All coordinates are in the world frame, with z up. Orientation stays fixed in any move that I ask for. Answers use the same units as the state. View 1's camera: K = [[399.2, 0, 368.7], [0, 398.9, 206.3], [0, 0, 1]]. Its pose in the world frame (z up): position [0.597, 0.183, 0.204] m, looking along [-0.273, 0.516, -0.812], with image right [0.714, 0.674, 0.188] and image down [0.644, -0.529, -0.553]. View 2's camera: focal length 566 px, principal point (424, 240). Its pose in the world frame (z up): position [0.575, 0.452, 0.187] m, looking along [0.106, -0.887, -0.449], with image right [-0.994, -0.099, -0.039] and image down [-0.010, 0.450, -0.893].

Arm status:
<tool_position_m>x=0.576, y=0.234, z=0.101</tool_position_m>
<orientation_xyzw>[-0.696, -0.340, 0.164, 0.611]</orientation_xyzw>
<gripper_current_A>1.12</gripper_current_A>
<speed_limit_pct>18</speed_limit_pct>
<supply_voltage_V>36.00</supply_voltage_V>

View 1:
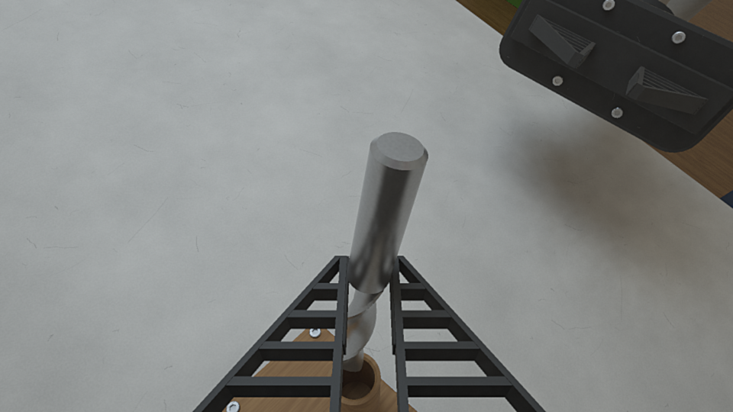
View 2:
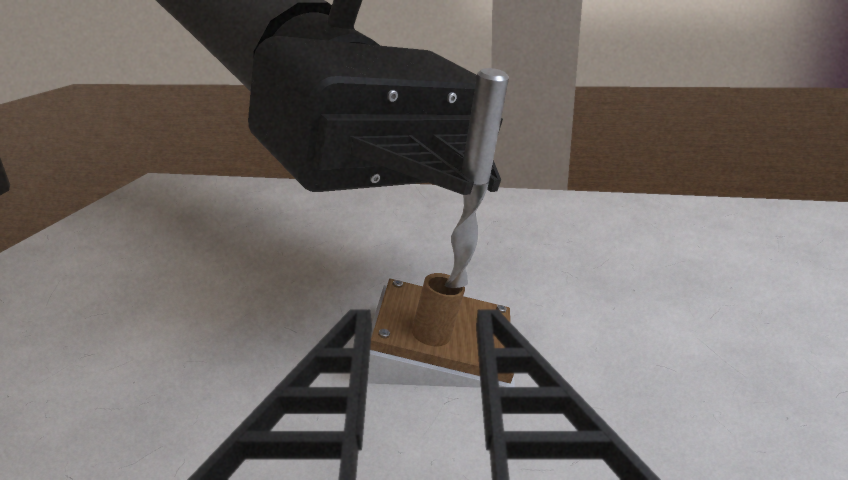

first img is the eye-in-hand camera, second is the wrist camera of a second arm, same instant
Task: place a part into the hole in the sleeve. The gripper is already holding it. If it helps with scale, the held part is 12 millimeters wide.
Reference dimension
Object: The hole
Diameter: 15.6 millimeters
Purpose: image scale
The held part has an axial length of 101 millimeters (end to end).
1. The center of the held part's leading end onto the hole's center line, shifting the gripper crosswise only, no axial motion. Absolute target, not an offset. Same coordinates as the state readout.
x=0.581, y=0.233, z=0.102
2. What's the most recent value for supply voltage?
36.00 V
